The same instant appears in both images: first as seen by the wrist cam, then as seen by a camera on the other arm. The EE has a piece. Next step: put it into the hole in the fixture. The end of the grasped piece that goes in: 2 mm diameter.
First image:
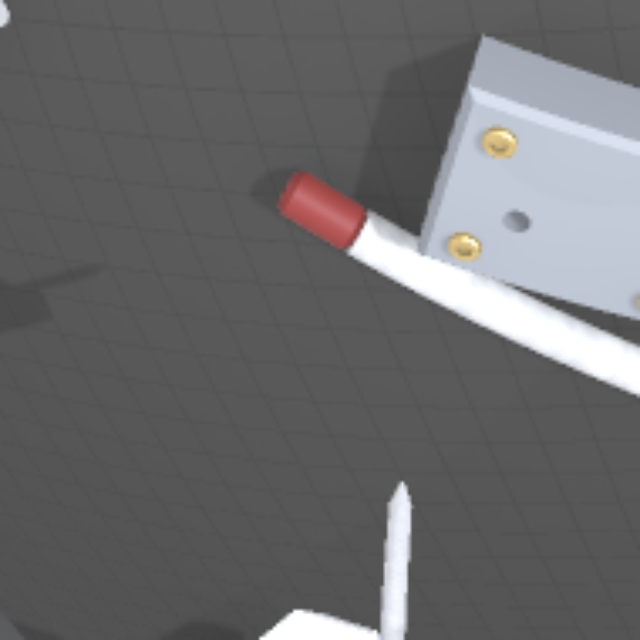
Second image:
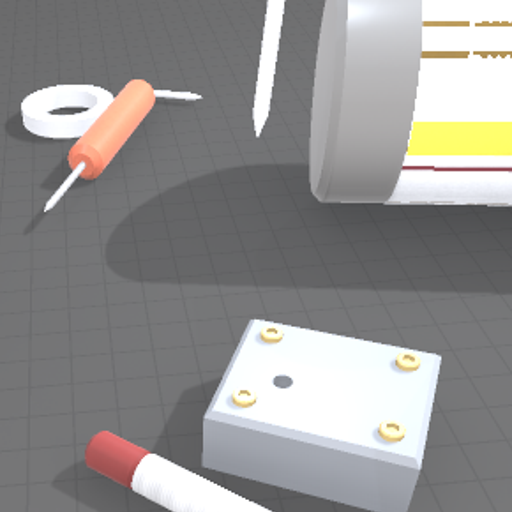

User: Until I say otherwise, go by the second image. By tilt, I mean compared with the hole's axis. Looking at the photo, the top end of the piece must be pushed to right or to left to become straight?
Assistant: left

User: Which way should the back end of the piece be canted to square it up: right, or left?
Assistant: It should be canted left.

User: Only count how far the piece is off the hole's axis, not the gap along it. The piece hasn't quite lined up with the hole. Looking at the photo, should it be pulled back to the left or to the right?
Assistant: It should be pulled back to the right.

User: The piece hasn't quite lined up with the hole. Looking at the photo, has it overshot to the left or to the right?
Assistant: It has overshot to the left.
